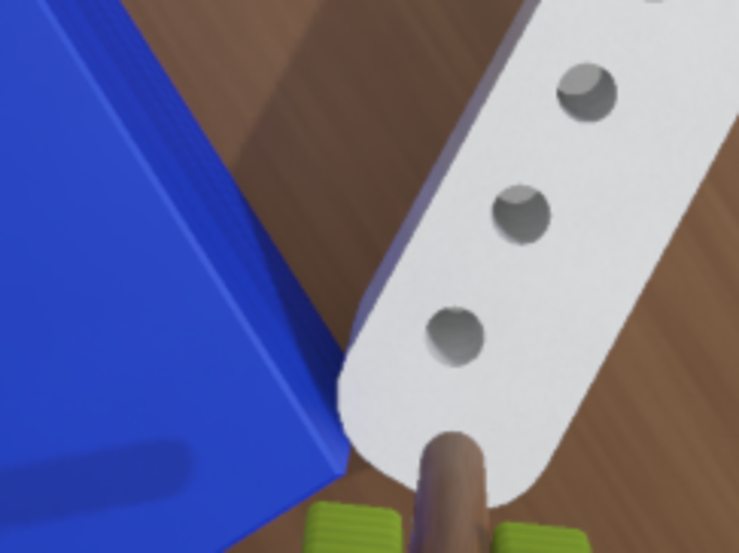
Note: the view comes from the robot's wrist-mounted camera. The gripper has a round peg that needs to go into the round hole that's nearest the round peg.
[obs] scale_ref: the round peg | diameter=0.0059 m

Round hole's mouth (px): (454,336)
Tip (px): (452,465)
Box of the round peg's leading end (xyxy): [419, 430, 485, 499]
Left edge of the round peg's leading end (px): (419,463)
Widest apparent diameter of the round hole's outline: 61 px
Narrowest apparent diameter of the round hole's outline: 60 px
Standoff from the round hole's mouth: 31 mm
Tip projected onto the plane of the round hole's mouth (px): (455,361)
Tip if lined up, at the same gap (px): (451,434)
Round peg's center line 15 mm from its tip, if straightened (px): (450,533)
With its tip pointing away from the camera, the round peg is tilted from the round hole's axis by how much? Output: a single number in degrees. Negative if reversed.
+8
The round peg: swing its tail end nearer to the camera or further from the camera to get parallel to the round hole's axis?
Further
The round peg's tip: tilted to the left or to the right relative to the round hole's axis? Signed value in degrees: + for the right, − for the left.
0
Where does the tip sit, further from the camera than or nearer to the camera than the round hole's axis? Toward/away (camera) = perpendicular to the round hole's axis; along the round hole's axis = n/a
Further
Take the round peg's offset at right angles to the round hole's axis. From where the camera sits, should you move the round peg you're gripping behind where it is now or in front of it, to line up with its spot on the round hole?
In front
